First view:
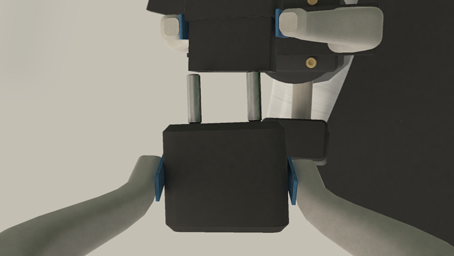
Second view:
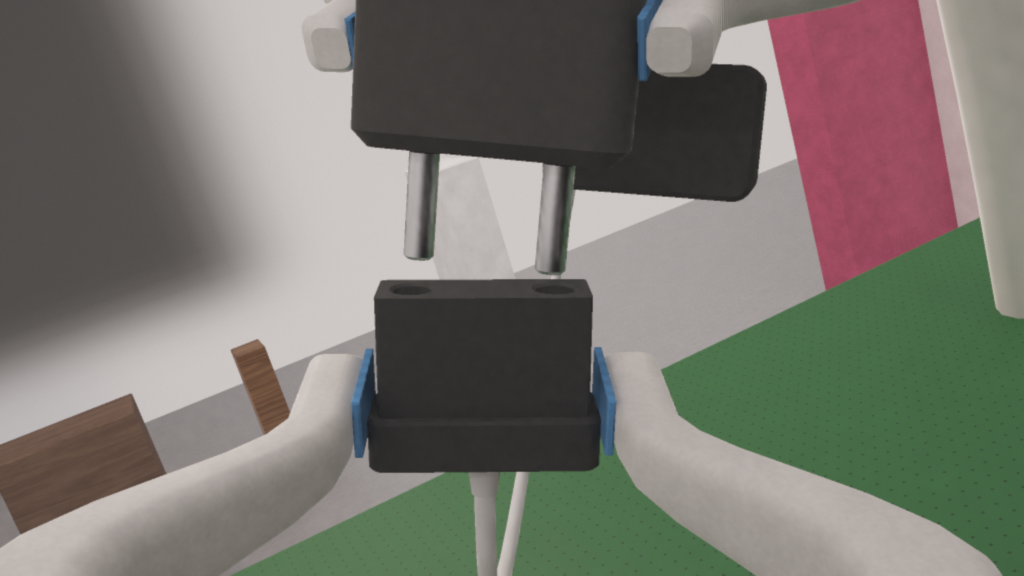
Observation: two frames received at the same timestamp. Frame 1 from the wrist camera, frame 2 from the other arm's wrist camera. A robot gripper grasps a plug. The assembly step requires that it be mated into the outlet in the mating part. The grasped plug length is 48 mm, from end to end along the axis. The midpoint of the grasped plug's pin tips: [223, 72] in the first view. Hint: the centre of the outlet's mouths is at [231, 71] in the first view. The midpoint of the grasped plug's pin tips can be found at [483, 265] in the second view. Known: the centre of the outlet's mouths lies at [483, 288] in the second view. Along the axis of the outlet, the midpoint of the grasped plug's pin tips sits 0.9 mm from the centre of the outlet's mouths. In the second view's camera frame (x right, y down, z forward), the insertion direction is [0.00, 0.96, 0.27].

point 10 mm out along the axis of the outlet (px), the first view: [231, 101]
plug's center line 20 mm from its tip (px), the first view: [225, 136]
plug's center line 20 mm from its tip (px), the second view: [494, 122]
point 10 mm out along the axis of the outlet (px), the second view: [483, 214]
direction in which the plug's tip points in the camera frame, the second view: [-0.08, 0.97, 0.21]
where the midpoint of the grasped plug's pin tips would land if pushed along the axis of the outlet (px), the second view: [483, 271]
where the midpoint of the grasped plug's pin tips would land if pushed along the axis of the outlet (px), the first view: [223, 69]
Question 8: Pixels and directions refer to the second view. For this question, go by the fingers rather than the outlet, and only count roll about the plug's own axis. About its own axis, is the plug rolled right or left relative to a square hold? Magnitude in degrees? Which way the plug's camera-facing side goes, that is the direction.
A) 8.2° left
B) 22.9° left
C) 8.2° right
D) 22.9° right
C
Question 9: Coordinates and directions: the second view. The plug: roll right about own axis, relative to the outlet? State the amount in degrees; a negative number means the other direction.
-11.1
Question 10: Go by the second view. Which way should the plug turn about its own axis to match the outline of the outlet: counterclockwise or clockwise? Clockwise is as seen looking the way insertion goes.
counterclockwise
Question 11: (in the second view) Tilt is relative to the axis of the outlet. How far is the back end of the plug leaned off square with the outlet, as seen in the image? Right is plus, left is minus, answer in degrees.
4.5°
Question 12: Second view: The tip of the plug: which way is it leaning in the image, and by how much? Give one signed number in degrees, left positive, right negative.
4.5°
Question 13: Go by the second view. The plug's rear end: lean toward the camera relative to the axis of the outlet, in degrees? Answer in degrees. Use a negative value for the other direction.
-3.1
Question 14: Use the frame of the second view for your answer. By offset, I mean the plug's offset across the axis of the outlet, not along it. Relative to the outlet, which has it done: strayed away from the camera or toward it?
away
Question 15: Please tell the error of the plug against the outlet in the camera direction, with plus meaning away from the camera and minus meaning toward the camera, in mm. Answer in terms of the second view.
+8.6 mm
